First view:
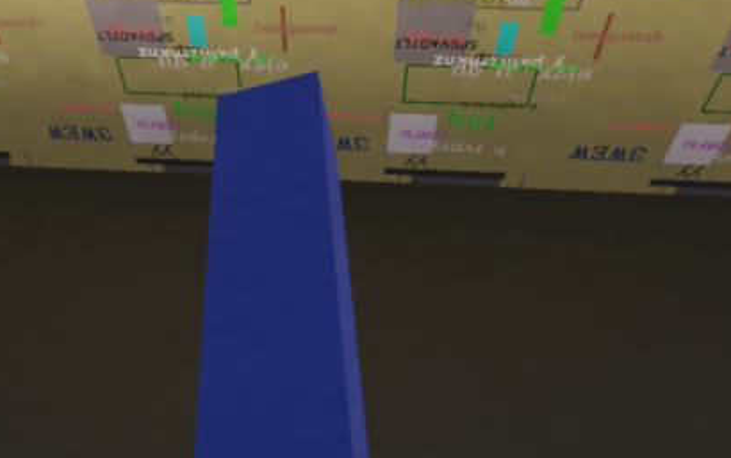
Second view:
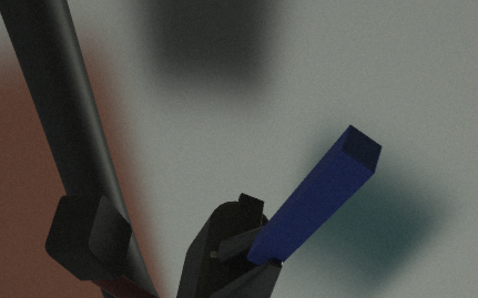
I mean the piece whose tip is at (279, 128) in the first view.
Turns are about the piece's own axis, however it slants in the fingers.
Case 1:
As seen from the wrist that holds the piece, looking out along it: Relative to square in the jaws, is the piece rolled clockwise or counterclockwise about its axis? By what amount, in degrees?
13° counterclockwise
